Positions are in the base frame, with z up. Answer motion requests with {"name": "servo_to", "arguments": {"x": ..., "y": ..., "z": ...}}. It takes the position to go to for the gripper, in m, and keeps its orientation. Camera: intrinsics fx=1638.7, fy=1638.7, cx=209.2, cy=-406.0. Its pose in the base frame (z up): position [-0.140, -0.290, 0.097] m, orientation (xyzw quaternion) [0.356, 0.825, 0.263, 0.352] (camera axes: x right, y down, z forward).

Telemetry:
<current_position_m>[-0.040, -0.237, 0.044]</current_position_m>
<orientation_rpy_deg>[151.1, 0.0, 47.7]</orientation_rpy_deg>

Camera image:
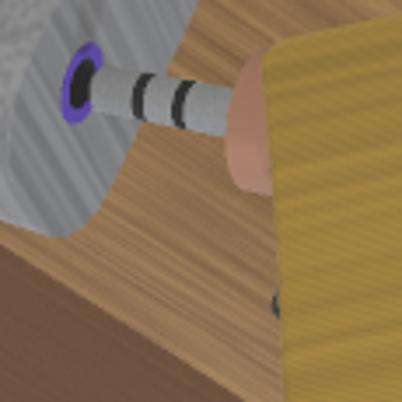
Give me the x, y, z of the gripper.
[-0.040, -0.237, 0.044]
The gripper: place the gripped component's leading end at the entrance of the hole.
{"name": "servo_to", "arguments": {"x": -0.038, "y": -0.238, "z": 0.044}}
